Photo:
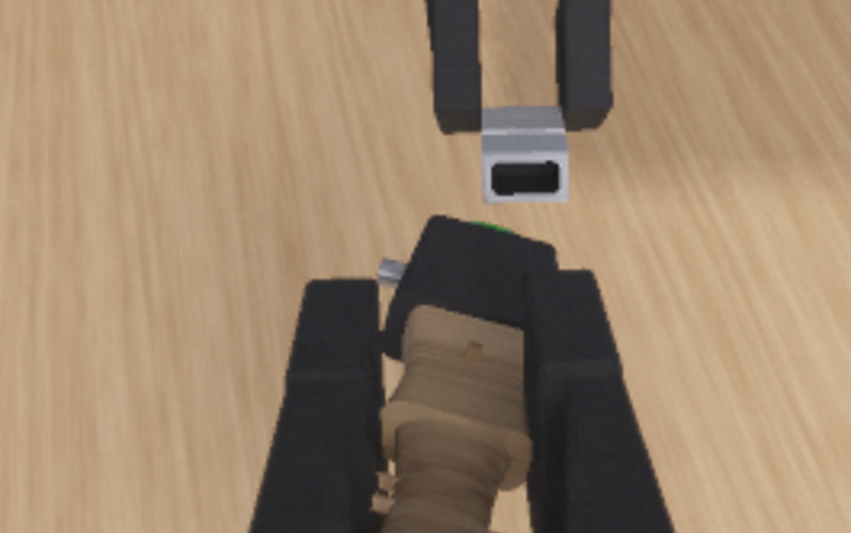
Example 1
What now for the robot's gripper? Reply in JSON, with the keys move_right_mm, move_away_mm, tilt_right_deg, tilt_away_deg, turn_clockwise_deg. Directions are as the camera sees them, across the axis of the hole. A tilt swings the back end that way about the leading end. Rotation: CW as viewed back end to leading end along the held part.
{"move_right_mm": 4.7, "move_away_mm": -1.5, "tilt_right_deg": 4, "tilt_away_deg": 0, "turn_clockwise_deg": -16}

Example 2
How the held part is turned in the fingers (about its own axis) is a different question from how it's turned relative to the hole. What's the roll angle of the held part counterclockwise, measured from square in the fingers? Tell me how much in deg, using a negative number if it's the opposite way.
-16

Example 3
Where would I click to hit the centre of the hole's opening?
(525,178)

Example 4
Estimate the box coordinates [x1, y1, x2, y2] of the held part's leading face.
[473, 220, 510, 242]

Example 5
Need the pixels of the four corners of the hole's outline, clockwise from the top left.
(492,163), (558,162), (558,192), (493,194)

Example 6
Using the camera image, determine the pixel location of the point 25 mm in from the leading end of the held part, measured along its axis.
(475,318)

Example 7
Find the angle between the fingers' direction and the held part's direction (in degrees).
6

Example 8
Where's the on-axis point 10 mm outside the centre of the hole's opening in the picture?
(528,204)

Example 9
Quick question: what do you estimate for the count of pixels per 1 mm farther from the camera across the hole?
7.0

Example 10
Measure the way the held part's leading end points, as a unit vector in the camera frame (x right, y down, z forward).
[0.09, -0.32, 0.94]

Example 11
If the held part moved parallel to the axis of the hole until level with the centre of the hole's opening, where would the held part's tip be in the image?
(491,190)
